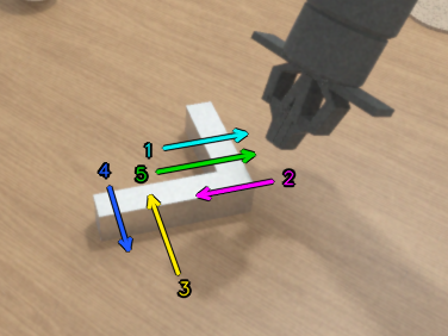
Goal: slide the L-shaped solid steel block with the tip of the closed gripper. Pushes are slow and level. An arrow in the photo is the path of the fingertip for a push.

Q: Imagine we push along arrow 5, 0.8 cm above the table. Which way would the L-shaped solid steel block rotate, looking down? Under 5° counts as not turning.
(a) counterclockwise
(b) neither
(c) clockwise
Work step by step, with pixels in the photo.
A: The push goes from [158, 171] to [253, 154].
In the photo, it goes mostly right.
The center of mass is at [190, 179]. Projected to the push's height, it's at [190, 184].
The push's line passes above the center of mass.
Pushing right, above the center of mass, turns it clockwise.
Answer: c
